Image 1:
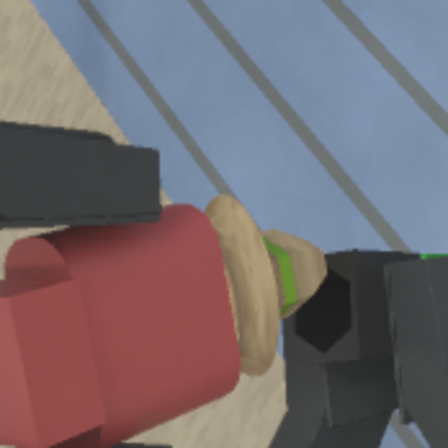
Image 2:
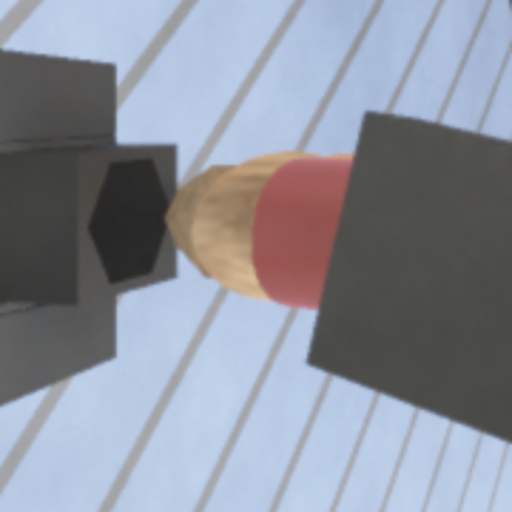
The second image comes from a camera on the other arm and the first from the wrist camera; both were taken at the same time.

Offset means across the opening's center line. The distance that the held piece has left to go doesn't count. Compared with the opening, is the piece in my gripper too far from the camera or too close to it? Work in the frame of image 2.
It's too far from the camera.
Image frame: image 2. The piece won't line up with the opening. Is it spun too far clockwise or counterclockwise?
It's spun 5° too far clockwise.
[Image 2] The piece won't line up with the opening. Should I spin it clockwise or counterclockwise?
Spin it 5° counterclockwise.
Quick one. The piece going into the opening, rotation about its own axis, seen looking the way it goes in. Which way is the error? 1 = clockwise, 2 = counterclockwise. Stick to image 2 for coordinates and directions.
1
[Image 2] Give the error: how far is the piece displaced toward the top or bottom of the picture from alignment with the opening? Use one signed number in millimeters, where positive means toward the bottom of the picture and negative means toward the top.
-0.6 mm
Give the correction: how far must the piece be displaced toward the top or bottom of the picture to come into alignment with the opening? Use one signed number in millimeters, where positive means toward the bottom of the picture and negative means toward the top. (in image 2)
+0.6 mm
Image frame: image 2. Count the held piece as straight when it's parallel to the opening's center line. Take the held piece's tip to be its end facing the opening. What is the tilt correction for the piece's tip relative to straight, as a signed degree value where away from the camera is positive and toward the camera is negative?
-15°
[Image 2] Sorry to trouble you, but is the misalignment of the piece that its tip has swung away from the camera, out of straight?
Yes
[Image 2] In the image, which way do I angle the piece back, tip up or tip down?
Tip down
